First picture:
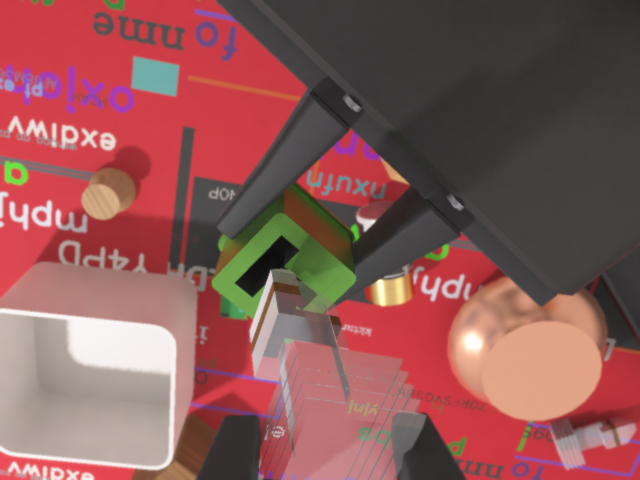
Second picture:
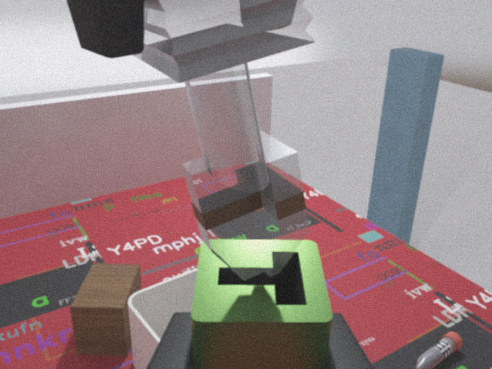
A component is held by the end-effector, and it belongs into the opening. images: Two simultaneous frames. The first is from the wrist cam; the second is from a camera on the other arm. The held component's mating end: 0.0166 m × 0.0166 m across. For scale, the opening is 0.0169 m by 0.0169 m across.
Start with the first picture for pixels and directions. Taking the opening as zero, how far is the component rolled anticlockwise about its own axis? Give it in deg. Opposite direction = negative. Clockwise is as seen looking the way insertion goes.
25.1

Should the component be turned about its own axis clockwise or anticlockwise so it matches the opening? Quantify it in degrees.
25.1° clockwise

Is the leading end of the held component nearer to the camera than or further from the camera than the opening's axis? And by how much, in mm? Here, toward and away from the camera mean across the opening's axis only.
1 mm nearer

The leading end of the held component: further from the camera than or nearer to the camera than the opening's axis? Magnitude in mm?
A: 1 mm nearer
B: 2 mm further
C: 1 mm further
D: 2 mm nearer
A

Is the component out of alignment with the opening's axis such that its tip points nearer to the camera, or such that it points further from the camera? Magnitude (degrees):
7.2° nearer

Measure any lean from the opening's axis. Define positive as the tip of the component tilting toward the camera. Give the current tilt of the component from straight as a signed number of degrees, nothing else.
7.2

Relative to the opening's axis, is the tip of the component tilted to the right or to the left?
left

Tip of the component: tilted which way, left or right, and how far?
8.6° to the left
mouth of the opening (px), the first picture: (284, 281)
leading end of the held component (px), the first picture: (290, 283)
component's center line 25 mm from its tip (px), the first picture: (305, 351)
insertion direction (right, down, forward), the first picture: [-0.03, -0.36, 0.93]
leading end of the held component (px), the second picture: (257, 271)
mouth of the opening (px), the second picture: (260, 276)
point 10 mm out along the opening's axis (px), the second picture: (261, 234)
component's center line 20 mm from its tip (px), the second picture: (237, 181)
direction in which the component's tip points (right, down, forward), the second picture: [0.18, 0.88, 0.45]
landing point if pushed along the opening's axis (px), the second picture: (256, 281)
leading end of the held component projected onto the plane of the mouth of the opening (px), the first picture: (291, 278)
